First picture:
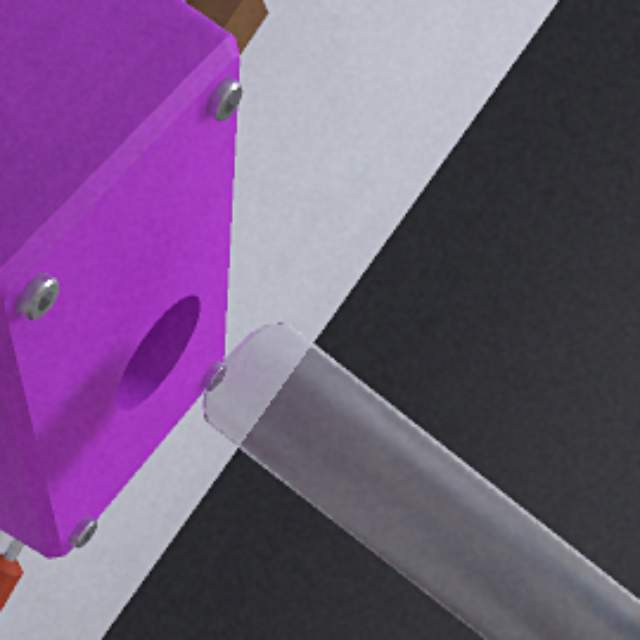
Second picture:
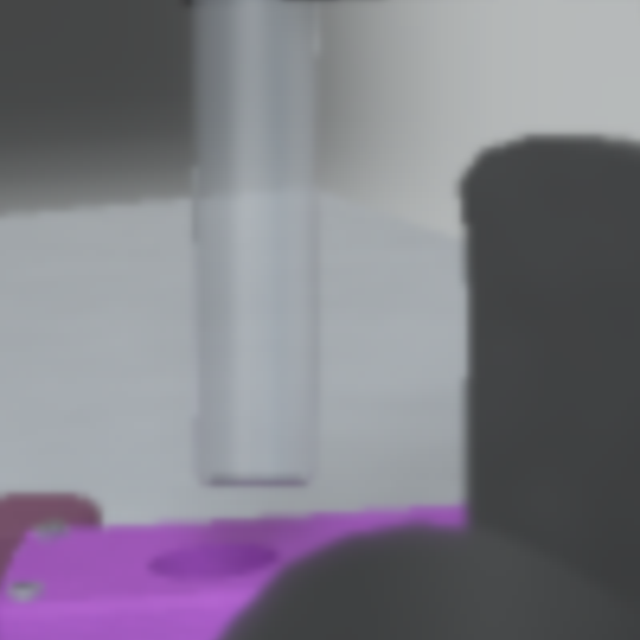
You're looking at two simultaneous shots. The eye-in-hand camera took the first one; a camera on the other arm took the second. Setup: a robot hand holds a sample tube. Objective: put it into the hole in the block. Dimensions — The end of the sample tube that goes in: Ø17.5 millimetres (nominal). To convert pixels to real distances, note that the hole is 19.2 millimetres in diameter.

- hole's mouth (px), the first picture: x=159, y=353
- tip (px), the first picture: x=243, y=369
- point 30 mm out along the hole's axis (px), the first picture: x=346, y=474
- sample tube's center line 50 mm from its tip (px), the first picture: x=532, y=596
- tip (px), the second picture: x=255, y=481
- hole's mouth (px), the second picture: x=213, y=561
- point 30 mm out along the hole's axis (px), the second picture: x=197, y=355
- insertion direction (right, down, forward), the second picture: [0.05, 0.98, 0.19]
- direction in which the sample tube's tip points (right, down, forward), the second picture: [0.00, 1.00, 0.06]
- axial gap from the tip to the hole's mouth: 12 mm
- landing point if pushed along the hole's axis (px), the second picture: x=261, y=561
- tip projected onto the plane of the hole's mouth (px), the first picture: x=166, y=320
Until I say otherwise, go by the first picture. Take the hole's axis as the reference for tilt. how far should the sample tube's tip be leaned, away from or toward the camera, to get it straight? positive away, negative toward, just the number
-6°
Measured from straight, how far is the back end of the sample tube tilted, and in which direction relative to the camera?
6°, toward the camera
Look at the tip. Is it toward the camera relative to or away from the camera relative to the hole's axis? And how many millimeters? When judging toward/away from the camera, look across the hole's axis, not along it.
toward, 6 mm
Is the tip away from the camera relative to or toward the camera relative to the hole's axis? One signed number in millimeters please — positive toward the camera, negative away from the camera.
6
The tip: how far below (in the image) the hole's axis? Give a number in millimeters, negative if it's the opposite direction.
-4
